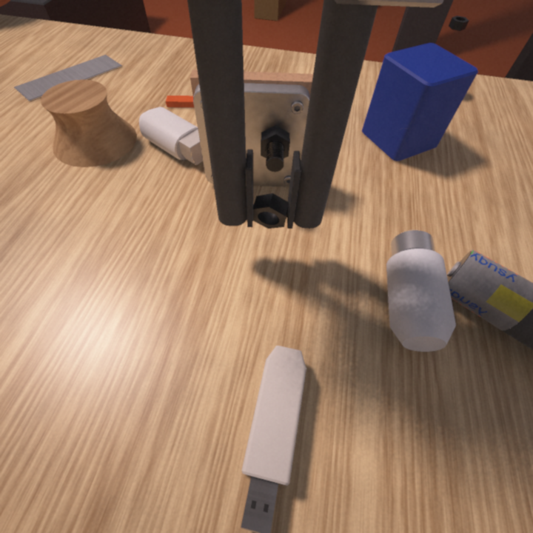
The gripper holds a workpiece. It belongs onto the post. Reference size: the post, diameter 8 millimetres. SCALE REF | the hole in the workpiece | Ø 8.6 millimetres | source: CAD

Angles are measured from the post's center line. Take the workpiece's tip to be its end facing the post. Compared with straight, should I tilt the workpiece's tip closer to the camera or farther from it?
Farther from the camera.
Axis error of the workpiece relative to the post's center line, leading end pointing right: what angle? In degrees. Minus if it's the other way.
+13
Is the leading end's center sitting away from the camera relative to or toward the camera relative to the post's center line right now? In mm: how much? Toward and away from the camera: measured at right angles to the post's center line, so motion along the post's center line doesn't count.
away, 1 mm
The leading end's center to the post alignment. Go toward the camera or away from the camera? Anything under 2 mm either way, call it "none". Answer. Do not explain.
none
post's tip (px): [274, 165]
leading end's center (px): [272, 204]
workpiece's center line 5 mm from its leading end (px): [269, 214]
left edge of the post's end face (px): [265, 165]
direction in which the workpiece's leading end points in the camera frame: [0.23, -0.88, 0.41]
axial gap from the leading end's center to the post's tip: 22 mm
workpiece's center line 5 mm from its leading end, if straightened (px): [272, 213]
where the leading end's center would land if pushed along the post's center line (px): [272, 167]
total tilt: 15 degrees
